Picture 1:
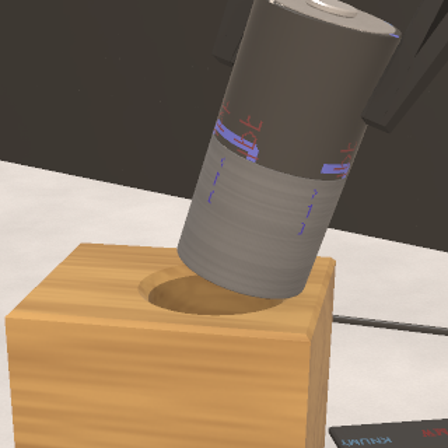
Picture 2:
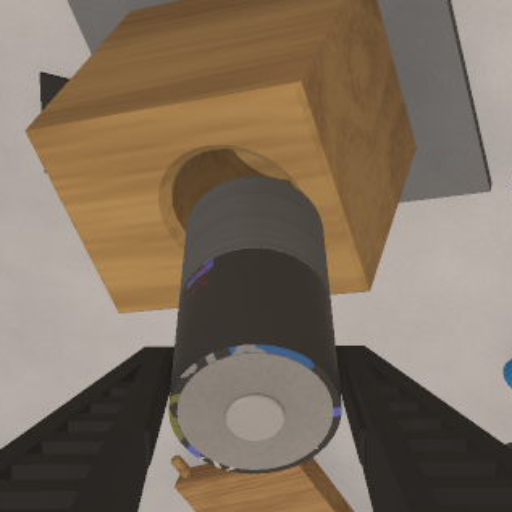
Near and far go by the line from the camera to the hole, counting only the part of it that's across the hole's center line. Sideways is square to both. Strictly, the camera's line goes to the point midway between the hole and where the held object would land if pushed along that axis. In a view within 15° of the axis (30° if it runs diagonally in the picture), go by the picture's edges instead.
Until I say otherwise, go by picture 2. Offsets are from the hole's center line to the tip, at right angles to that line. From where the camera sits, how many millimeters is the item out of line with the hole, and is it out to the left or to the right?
5.2 mm, to the right
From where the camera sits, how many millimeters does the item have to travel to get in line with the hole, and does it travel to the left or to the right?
5.2 mm, to the left
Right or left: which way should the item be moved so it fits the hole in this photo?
left
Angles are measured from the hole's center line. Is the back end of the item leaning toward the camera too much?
Yes
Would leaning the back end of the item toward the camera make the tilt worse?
Yes
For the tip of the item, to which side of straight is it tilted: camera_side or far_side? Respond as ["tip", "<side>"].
["tip", "far_side"]
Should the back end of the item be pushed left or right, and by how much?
Left, 13.3°
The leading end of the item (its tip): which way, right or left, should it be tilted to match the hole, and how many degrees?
Right, 13.3°
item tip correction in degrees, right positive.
13.3
